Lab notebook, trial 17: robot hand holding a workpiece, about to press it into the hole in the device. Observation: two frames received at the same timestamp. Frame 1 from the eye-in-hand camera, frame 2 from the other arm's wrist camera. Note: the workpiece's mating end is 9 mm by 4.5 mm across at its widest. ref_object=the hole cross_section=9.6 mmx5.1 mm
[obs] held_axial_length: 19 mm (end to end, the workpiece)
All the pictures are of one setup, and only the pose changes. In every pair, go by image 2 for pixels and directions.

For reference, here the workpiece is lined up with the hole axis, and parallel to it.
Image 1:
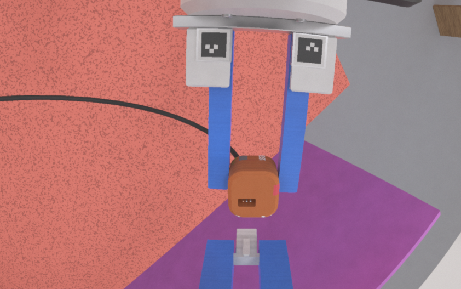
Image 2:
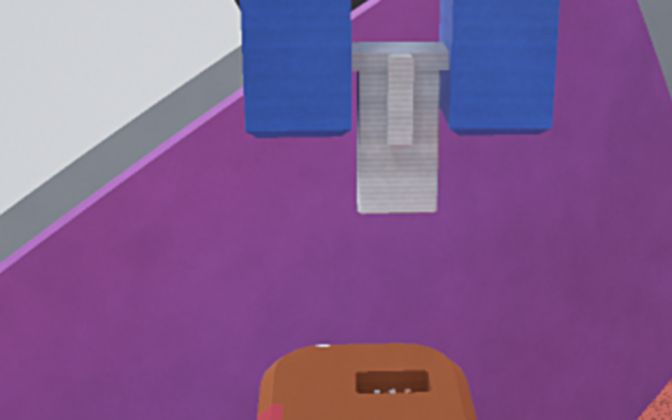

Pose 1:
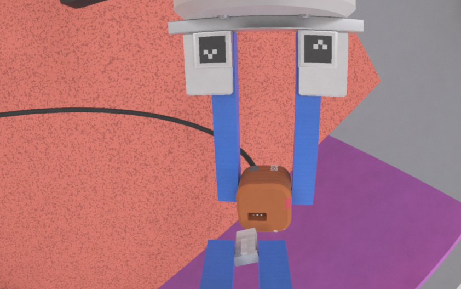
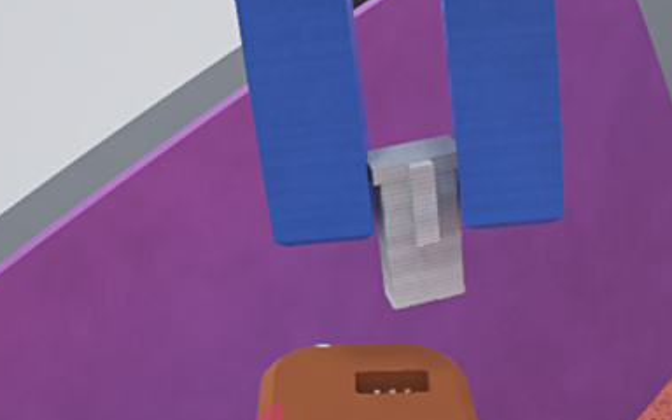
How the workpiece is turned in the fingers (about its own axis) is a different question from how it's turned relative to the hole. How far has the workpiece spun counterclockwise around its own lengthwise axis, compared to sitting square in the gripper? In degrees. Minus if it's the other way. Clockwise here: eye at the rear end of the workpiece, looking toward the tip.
16

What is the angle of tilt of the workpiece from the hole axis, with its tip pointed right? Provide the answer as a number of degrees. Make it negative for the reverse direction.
6

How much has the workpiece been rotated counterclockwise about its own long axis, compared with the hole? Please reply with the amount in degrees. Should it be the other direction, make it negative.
12

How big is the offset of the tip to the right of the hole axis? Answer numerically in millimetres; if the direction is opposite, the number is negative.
4
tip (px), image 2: (424, 293)
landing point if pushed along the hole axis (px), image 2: (421, 381)

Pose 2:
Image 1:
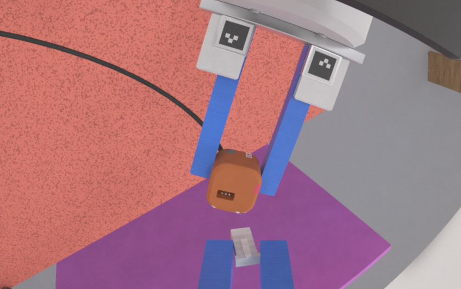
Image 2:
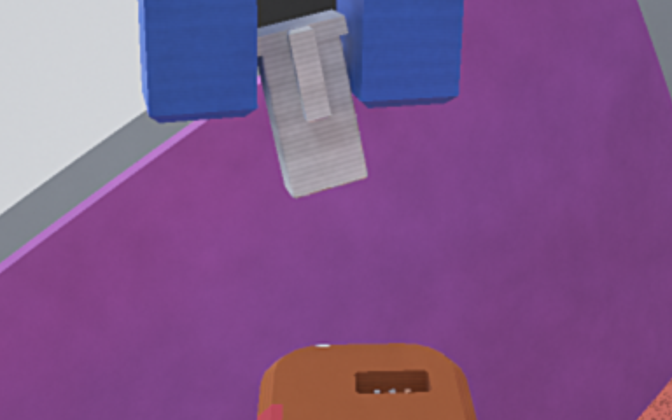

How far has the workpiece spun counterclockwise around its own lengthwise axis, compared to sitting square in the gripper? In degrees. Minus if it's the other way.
0

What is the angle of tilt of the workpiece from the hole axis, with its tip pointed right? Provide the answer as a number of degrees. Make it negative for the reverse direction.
10

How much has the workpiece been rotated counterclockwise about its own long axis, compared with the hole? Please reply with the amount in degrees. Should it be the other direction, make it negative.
15

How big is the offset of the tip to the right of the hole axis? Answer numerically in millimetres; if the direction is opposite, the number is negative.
-8
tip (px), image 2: (326, 183)
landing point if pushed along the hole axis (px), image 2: (329, 382)

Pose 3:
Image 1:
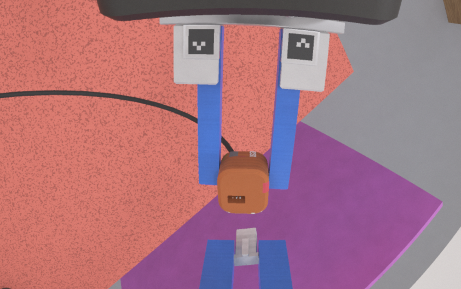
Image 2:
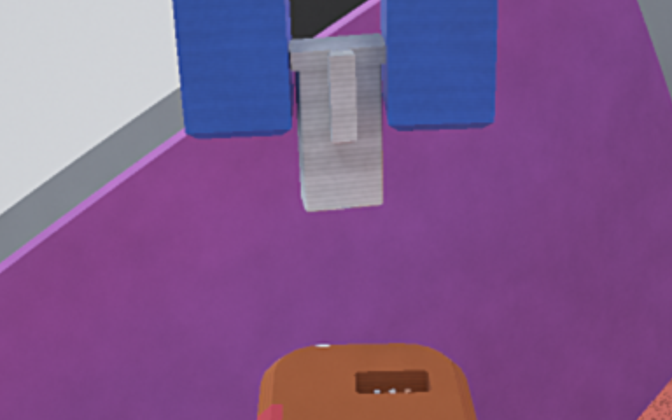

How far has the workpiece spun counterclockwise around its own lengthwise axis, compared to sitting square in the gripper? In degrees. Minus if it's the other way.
8

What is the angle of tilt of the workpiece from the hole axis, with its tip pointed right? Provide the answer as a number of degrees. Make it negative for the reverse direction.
1

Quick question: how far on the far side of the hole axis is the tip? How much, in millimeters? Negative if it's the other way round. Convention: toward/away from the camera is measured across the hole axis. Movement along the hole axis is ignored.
-1

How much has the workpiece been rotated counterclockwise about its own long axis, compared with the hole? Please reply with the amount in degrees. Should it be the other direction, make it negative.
8

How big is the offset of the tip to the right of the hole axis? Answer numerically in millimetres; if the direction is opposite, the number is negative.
-6
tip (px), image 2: (342, 201)
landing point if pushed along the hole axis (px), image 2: (343, 383)

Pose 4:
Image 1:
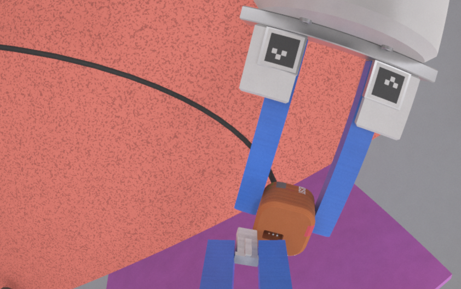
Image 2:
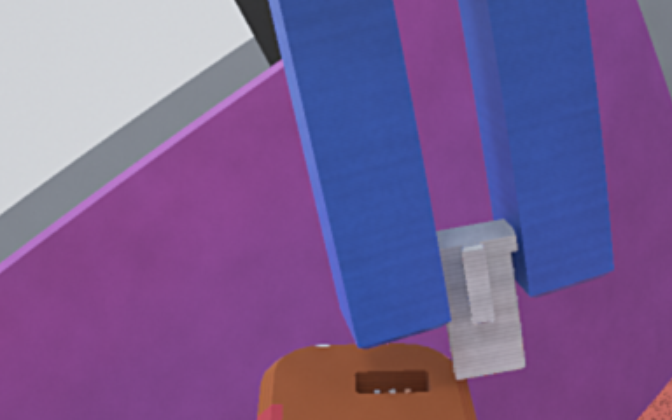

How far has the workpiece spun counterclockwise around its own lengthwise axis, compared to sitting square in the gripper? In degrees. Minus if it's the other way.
-13

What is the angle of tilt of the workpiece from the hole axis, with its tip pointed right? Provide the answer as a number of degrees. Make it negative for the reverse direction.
11

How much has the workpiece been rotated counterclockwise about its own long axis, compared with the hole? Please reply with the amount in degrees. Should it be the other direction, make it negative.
-2

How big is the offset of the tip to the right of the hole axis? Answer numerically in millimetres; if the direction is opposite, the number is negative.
12
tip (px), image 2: (489, 365)
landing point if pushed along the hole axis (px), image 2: (487, 380)

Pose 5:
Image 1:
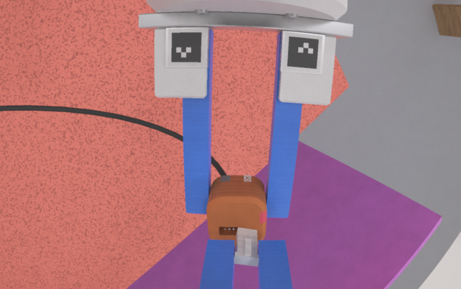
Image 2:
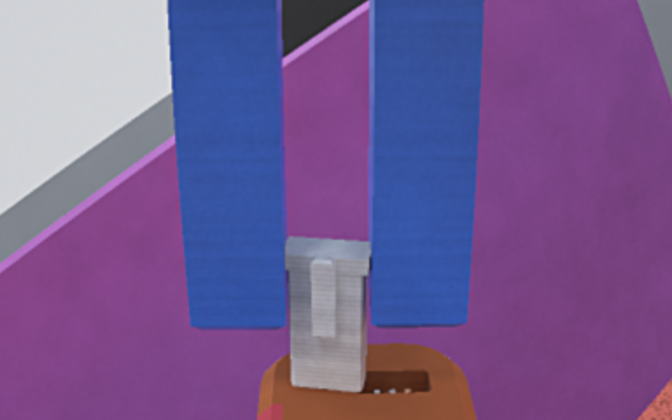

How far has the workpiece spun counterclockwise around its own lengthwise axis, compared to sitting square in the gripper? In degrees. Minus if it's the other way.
-10

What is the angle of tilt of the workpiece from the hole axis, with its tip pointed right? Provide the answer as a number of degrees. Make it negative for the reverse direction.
0

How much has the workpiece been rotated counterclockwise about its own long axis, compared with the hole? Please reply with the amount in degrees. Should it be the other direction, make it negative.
-10

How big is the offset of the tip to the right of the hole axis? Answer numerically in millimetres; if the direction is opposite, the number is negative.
-8
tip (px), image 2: (329, 380)
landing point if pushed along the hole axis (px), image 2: (329, 382)
